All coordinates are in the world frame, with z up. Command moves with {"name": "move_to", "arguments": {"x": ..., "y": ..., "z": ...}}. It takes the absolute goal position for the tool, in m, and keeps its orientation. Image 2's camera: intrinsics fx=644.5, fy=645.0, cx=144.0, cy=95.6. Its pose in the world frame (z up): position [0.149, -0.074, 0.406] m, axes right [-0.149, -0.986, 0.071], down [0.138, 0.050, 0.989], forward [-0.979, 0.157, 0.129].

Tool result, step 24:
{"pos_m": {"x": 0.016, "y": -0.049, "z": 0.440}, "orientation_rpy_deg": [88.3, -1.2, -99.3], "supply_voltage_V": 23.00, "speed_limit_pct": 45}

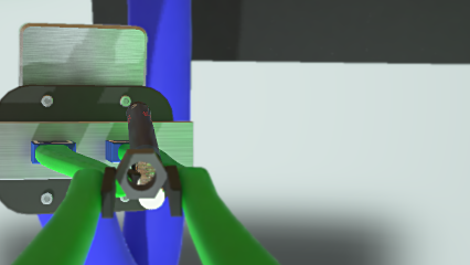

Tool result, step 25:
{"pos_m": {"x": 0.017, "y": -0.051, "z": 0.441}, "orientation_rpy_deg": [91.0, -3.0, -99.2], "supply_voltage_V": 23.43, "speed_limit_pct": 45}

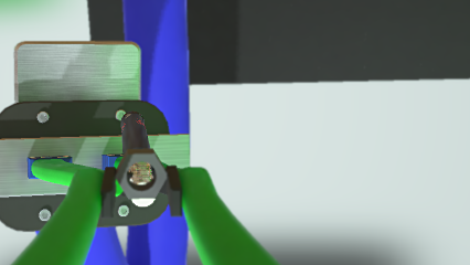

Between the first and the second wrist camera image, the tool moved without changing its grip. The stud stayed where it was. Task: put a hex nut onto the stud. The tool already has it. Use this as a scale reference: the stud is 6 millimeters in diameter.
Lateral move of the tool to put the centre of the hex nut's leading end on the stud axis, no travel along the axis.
{"name": "move_to", "arguments": {"x": 0.017, "y": -0.051, "z": 0.448}}

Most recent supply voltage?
23.43 V

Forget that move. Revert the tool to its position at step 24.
{"name": "move_to", "arguments": {"x": 0.016, "y": -0.049, "z": 0.440}}

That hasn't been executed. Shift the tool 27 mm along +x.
{"name": "move_to", "arguments": {"x": 0.044, "y": -0.051, "z": 0.441}}
